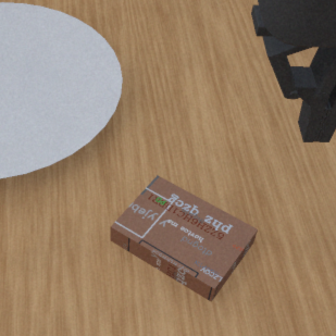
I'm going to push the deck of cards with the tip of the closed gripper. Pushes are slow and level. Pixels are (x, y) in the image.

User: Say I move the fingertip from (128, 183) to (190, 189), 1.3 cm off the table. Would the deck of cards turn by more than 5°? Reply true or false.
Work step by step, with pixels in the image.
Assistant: In the image, it goes mostly right.
The center of mass is at (182, 235).
The push's line passes above the center of mass.
Pushing right, above the center of mass, turns it clockwise.
Answer: true
